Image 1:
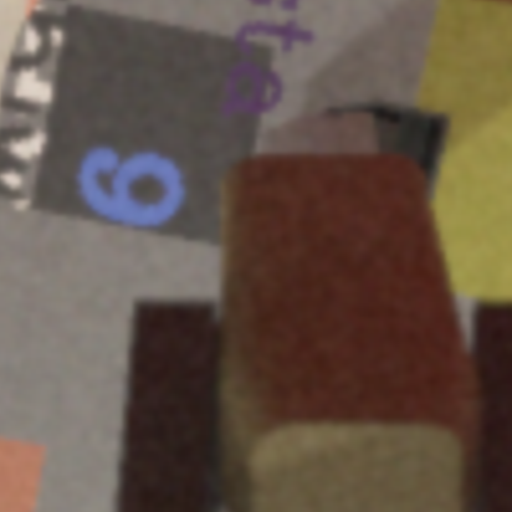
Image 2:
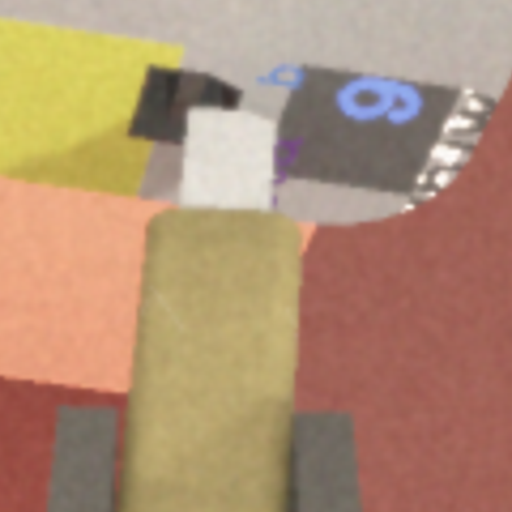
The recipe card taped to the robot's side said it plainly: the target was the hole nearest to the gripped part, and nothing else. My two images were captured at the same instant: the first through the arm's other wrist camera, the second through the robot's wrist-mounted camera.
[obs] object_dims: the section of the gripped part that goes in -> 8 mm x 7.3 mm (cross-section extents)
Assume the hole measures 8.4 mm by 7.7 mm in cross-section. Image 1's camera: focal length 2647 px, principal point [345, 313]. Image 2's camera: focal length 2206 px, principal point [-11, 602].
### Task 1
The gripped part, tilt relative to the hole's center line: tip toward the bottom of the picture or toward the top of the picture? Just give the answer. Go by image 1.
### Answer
up
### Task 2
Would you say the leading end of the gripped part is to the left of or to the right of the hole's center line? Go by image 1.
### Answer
left
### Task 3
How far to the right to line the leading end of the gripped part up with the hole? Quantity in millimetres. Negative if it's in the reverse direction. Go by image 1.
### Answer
3.9
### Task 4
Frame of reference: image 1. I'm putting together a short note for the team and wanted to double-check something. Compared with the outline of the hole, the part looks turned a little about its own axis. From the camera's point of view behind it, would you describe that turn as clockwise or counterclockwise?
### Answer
Counterclockwise
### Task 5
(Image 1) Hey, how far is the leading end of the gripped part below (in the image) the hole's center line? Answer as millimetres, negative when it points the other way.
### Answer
-0.6
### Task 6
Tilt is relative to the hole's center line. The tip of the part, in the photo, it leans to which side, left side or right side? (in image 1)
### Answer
left
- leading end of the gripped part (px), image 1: [316, 171]
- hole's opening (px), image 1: [375, 169]
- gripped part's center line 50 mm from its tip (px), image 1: [354, 477]
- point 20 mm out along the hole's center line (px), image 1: [378, 245]
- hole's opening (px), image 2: [186, 108]
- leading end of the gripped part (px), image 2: [230, 142]
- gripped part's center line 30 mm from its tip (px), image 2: [209, 420]
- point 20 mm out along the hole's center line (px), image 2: [180, 295]
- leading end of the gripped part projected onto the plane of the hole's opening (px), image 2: [231, 113]
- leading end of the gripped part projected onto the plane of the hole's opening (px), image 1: [316, 160]
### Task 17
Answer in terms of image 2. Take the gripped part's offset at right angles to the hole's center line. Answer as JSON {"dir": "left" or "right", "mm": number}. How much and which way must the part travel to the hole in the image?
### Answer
{"dir": "left", "mm": 3.9}
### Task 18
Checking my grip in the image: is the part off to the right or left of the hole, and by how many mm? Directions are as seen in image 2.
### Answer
Right, 3.9 mm
